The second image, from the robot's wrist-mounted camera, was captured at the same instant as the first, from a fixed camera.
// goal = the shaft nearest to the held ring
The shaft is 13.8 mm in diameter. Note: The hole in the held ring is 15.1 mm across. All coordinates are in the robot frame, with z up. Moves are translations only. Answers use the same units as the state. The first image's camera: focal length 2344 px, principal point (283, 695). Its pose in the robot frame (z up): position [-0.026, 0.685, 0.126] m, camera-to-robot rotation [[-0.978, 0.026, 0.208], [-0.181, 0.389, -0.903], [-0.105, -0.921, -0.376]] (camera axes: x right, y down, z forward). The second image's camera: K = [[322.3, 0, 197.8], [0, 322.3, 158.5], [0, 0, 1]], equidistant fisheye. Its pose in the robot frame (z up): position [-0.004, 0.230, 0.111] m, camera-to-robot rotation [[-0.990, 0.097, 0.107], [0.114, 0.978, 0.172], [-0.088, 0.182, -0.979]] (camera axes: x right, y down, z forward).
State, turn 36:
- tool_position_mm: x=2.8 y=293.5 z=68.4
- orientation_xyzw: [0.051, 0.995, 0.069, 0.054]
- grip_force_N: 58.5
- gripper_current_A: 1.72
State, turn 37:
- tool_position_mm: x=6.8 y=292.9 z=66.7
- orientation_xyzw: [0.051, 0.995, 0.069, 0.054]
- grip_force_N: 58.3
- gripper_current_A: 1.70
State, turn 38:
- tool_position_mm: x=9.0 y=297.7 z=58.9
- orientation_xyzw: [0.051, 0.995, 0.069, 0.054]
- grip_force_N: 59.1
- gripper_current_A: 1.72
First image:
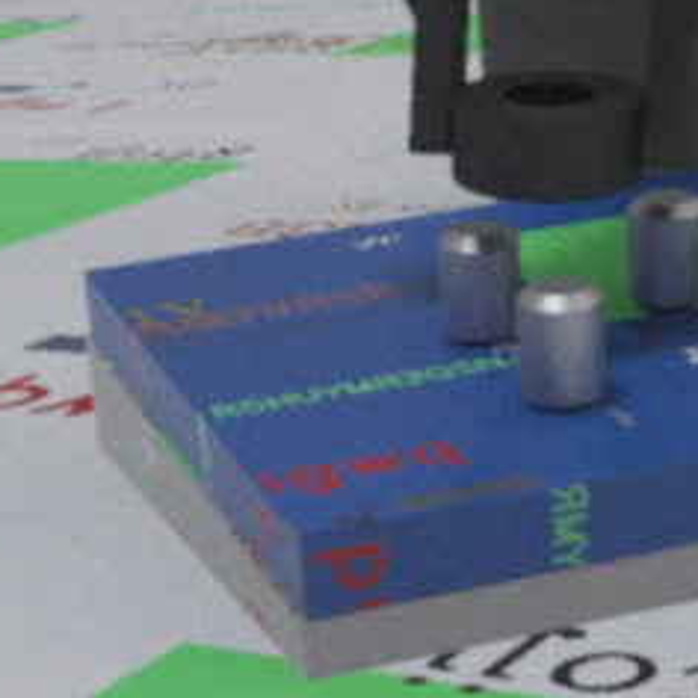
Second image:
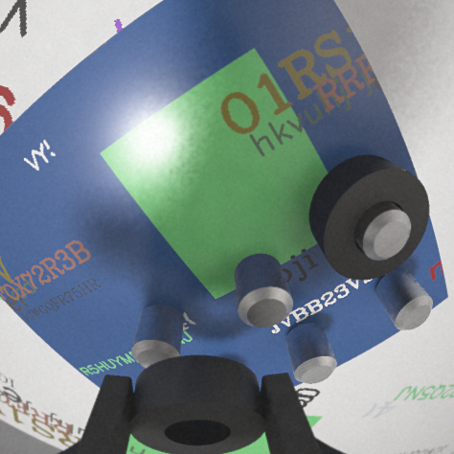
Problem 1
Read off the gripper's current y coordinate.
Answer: 297.7 mm
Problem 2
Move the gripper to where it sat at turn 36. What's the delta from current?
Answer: x=-6.2 y=-4.2 z=9.5
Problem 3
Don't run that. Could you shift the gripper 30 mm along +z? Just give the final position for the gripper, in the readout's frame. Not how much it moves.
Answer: x=9.0 y=297.7 z=88.9
